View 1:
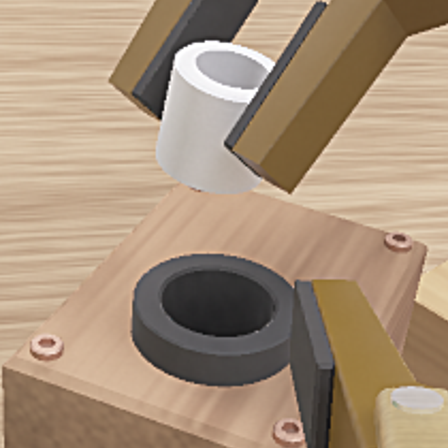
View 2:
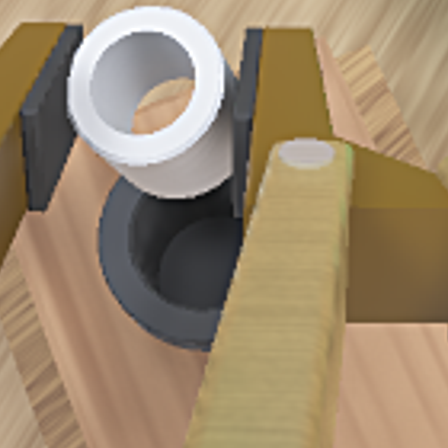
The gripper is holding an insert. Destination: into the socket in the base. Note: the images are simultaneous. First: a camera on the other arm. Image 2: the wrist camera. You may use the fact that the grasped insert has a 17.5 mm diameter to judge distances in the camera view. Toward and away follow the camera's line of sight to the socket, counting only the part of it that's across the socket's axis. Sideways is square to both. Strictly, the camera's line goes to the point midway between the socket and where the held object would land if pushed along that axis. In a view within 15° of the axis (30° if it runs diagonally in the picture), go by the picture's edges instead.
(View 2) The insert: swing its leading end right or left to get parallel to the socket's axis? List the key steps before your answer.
Leading end at (179, 125)
10 mm back along its center line: (157, 100)
If it were straight, that would be at (168, 95)
The difference has a component of 11.5 px left
At about 9.05 px/mm, that's 11.5 / 9.05 = 1.3 mm
Its rear end leans asin(1.3 / 10) = 7° that way, so its leading end points right
=> Left
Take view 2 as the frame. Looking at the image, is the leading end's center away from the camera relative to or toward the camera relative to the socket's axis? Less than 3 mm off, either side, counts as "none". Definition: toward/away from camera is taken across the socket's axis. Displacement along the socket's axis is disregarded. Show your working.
View 2: leading end at (179, 125), socket at (203, 236)
View 1: leading end at (209, 162), socket at (218, 299)
Let g be the gap along the axis, d the offset away from view 2's camera, and s the offset to the right in view 2
s ≈ 2.4 mm
In view 2 it looks 13.0 mm out along the axis: 0.26 g + 0.96 d - 0.03 s = 13.0
In view 1 it looks 21.5 mm out along the axis: 0.81 g - 0.55 d + 0.19 s = 21.5
Solving: g = 29.8 mm, d = 5.6 mm
=> Away
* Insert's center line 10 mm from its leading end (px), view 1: (223, 107)
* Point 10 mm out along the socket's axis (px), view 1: (224, 252)
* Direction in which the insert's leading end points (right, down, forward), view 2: [0.08, 0.30, 0.95]
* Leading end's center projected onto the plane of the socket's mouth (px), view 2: (204, 195)
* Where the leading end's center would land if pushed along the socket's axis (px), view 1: (194, 311)
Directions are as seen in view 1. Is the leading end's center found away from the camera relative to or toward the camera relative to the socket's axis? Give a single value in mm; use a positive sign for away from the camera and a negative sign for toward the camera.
-4.3
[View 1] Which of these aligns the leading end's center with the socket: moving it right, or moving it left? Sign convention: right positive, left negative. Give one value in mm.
+4.1
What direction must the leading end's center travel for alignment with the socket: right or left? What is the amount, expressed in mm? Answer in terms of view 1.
4.1 mm right
